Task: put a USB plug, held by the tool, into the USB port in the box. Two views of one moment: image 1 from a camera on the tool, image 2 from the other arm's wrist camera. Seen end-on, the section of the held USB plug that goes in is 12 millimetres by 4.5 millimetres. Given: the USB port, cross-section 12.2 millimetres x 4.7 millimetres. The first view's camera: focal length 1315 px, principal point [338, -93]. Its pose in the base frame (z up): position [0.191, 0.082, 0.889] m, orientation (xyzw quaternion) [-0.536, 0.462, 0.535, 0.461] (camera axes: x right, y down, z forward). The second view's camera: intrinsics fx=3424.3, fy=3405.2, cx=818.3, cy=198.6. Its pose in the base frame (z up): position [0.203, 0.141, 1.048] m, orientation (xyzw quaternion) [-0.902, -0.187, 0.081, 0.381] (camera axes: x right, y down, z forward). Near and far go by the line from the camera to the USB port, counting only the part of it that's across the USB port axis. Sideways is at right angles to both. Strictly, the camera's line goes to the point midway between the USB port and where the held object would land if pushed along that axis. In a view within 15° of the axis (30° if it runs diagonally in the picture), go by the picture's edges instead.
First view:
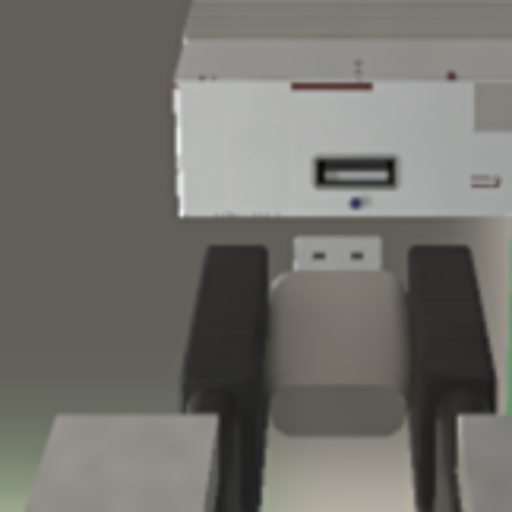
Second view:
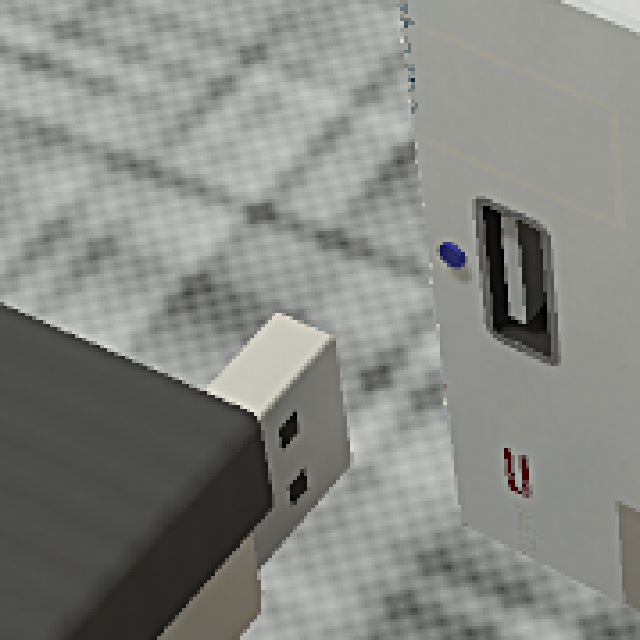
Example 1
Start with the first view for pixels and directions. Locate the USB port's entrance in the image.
[356, 172]
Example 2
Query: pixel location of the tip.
[338, 250]
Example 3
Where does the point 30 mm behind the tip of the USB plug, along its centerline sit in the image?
[338, 372]
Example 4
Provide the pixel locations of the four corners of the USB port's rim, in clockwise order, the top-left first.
[316, 158], [395, 158], [395, 186], [316, 186]
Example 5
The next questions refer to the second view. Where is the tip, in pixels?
[316, 387]
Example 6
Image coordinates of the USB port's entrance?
[517, 282]
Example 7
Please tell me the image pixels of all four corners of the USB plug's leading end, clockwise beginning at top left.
[276, 308], [336, 333], [355, 462], [297, 437]
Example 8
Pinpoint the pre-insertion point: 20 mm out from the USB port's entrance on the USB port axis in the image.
[331, 476]
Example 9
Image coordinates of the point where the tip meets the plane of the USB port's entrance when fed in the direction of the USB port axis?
[469, 232]
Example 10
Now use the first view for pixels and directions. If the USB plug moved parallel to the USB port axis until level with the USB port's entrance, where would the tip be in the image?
[337, 193]
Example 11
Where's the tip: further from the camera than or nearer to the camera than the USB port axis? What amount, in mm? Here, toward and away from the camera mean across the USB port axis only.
Further, 3.6 mm
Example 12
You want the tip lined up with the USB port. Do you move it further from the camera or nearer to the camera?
Nearer
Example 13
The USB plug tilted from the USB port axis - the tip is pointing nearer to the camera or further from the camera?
Further
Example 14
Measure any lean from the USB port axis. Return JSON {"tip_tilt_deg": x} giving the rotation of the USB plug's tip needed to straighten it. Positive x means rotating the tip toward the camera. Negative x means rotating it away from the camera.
{"tip_tilt_deg": 3}
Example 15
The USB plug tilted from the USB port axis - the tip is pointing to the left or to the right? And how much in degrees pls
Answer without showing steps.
0 degrees
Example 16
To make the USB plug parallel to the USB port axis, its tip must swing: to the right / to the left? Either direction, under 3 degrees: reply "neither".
neither
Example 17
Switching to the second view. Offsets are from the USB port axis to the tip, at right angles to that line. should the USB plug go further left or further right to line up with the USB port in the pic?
further right
